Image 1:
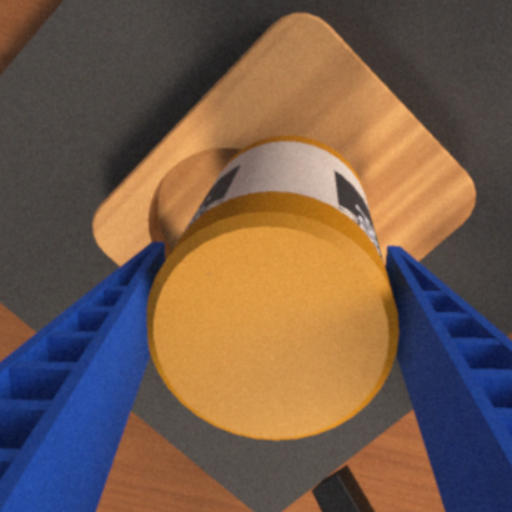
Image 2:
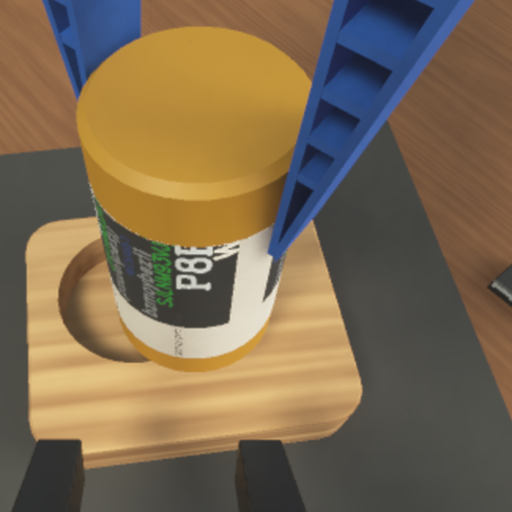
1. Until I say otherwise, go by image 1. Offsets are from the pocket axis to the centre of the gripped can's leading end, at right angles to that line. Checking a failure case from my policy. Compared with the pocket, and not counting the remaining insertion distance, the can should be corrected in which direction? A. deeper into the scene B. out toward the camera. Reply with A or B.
A
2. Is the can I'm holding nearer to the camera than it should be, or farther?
It's nearer than it should be.
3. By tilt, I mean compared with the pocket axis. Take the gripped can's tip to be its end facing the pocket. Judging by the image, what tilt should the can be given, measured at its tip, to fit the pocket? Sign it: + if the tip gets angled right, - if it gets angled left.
-1.7°
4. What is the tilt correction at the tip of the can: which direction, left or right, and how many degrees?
Left, 1.7°
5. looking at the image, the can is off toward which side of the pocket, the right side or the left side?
the right side
